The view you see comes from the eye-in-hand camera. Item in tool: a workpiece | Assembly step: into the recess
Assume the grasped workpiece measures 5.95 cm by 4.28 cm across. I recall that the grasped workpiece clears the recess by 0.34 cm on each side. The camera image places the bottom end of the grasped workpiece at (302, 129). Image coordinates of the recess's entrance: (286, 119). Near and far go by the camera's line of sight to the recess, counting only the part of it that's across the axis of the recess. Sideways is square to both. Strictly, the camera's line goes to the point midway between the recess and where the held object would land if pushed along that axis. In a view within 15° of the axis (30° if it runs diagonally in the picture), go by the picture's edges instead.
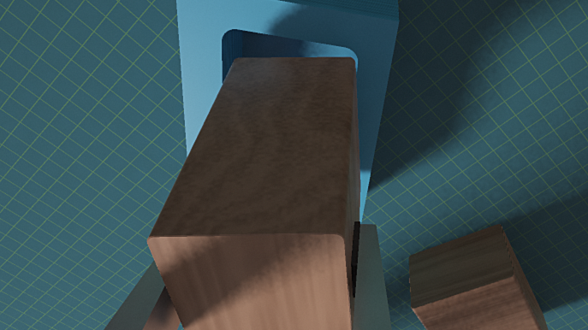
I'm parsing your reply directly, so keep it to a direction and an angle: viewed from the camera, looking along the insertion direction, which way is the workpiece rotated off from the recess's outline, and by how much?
counterclockwise 10°
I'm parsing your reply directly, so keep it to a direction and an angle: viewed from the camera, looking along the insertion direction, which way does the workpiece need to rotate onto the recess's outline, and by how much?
clockwise 10°
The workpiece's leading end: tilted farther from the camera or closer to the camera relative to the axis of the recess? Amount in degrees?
closer, 2°
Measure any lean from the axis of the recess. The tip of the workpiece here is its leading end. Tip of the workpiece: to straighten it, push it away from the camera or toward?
Away
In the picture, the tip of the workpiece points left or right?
left
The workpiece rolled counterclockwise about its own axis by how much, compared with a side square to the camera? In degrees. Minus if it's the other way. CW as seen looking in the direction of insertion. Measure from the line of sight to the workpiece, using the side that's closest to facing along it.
15
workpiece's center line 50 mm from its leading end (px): (285, 216)
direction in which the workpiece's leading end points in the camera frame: [-0.02, -0.64, 0.77]
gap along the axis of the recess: 7.2 mm
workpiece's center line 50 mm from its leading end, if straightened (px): (281, 209)
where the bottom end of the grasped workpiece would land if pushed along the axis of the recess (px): (305, 120)
